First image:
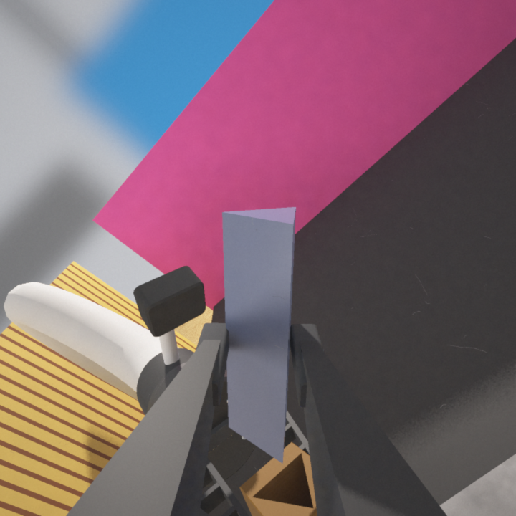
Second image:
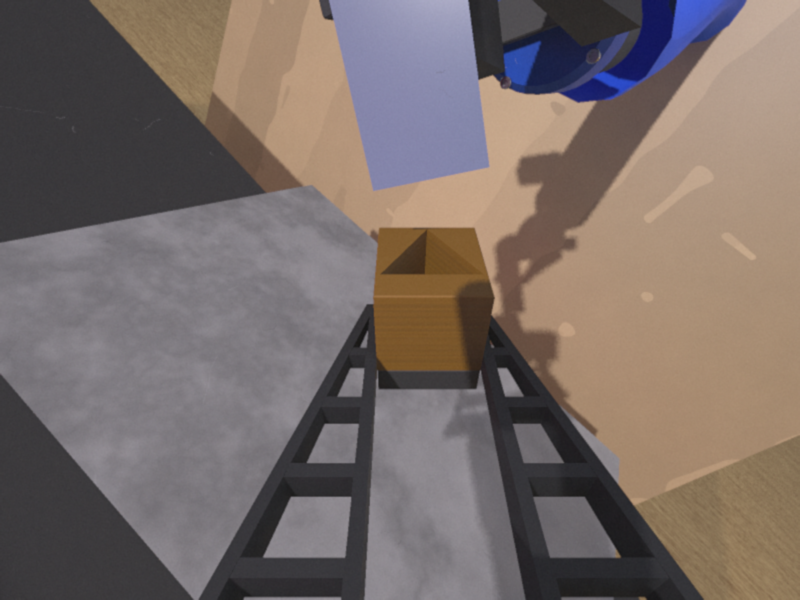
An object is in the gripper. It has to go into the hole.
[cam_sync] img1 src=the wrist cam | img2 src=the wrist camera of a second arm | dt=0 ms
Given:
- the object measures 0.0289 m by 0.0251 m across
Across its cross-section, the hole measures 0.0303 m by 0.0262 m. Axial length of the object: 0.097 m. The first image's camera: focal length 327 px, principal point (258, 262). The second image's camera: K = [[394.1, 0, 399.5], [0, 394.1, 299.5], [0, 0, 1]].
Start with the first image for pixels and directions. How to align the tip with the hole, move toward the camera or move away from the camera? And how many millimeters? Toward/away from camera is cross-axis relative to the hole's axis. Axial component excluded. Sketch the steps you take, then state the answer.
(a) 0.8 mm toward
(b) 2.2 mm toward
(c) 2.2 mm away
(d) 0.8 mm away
The first image: tip at (265, 431), hole at (288, 484)
The second image: tip at (434, 176), hole at (430, 257)
Let g be the gap along the axis, d the offset away from the first image's camera, and s the offset to the right in the first image
s ≈ -0.3 mm
In the first image it looks 21.2 mm out along the axis: 0.73 g + 0.68 d = 21.2
In the second image it looks 21.2 mm out along the axis: 0.83 g - 0.54 d + 0.13 s = 21.2
Solving: g = 27.0 mm, d = 2.2 mm
Final answer: b
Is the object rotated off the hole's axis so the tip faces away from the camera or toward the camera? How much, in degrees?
Away, 15°
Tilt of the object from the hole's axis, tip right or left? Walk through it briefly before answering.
Tip at (265, 431)
50 mm back along its center line: (267, 332)
If it were straight, that would be at (224, 330)
The difference has a component of 37.9 px right
At about 2.51 px/mm, that's 37.9 / 2.51 = 15.1 mm
Its back end leans asin(15.1 / 50) = 18° that way, so its tip points left
Final answer: Left
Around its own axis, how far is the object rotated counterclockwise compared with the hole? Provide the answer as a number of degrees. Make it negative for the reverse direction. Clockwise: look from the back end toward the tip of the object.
-11
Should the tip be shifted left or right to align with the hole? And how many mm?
Right, 0.3 mm
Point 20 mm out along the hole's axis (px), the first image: (273, 447)
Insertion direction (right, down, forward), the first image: [0.35, 0.92, 0.17]
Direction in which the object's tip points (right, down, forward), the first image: [-0.01, 0.94, 0.34]
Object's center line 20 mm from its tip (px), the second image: (419, 92)
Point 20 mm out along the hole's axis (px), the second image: (433, 197)
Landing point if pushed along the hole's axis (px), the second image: (429, 261)
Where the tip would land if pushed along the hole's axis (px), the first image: (286, 480)
